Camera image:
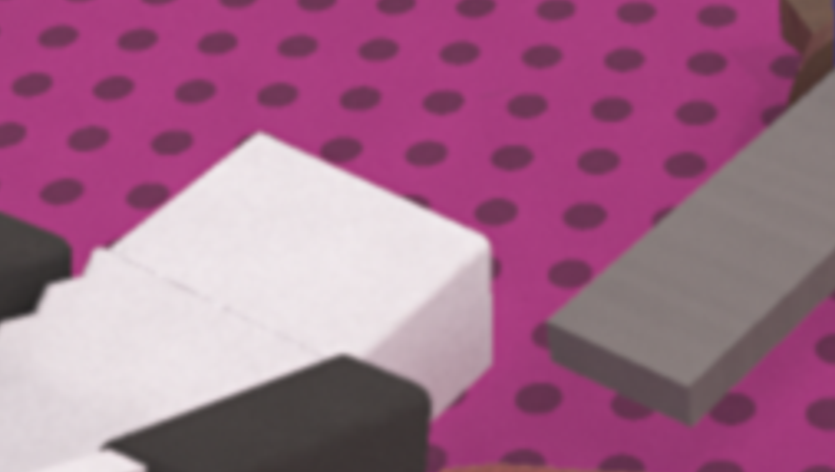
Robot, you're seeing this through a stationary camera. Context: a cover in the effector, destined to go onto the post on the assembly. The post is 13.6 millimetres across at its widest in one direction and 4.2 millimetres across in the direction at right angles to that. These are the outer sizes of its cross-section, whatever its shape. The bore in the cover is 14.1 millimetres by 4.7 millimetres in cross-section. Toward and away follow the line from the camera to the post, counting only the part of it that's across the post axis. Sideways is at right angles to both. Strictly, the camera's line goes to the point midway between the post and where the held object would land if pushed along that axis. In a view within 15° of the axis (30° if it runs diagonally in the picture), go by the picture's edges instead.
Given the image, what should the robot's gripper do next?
Tilt the cover's rear end 2 degrees up in the image and 3 degrees farther from the camera, pivoting on its leading end. Twist it 4 degrees counterclockwise, as seen from its rear end. Move the cover 19.6 mm down in the image and 10.3 mm closer to the camera. Then guide it straight on.

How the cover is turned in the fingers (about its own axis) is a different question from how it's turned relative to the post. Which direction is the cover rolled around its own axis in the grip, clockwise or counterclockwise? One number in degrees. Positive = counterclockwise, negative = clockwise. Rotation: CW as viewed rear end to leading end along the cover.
-8
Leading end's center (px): (375, 248)
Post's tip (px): (618, 373)
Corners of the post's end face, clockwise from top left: (546, 320), (688, 386), (691, 427), (550, 361)
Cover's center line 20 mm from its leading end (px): (205, 394)
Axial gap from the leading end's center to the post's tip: 2.7 mm
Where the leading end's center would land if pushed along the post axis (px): (397, 230)
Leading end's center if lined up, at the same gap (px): (596, 393)
